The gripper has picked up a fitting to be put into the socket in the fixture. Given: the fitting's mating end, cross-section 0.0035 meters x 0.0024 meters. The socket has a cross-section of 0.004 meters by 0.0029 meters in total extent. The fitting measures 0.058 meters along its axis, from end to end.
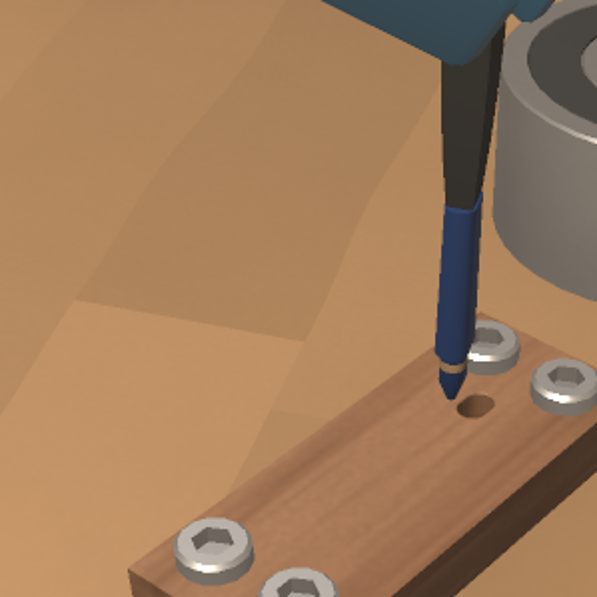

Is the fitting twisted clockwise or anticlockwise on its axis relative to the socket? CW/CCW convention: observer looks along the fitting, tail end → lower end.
Anticlockwise
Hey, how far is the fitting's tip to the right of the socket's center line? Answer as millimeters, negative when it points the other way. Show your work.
Lower end at (451, 395), socket at (475, 405)
Gap along the axis ≈ 0.9 mm
Pushed straight in, it lands at (451, 403)
Its miss has a component of 24.5 px to the left
Scale that way ≈ 10.59 px/mm
Offset = 24.5 / 10.59 = 2.3 mm
Final answer: -2.3
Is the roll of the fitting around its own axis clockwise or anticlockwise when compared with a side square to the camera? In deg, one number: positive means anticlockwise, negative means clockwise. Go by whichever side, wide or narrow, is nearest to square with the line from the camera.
-11
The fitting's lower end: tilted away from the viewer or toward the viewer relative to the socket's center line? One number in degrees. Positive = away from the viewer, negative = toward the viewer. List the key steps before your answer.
If it were straight, the fitting would be seen about 53° from end-on
It's seen about 55° from end-on
Its tail end leans 55 - 53 = 2° away from the viewer, so its lower end points toward the viewer
Final answer: -2
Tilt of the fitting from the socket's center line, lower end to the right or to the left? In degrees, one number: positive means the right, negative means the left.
-1
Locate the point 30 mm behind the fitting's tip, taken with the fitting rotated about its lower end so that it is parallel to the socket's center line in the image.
(461, 88)
